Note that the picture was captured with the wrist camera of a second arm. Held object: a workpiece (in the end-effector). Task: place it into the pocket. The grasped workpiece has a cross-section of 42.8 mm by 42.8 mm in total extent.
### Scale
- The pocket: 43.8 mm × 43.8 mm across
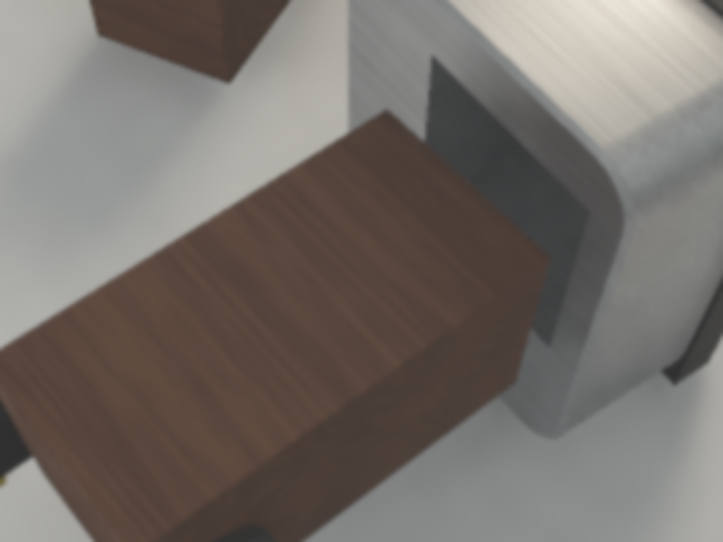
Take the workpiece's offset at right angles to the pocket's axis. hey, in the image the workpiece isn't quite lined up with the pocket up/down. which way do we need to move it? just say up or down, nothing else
up
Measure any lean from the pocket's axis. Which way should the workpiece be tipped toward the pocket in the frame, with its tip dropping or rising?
dropping
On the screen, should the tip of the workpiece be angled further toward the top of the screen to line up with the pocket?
No
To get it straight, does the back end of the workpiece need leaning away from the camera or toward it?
Away from the camera
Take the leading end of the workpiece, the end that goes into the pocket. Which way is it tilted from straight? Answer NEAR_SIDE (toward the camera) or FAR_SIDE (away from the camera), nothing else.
FAR_SIDE
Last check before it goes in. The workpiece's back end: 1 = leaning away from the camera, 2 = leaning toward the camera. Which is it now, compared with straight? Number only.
2
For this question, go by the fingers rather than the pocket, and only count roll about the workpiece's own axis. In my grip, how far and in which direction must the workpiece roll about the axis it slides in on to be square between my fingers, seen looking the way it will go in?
6.2° counterclockwise
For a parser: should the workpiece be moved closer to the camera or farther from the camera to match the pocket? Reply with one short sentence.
It should be moved closer to the camera.
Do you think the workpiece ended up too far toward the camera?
No
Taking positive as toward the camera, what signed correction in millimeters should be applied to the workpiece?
+5.0 mm
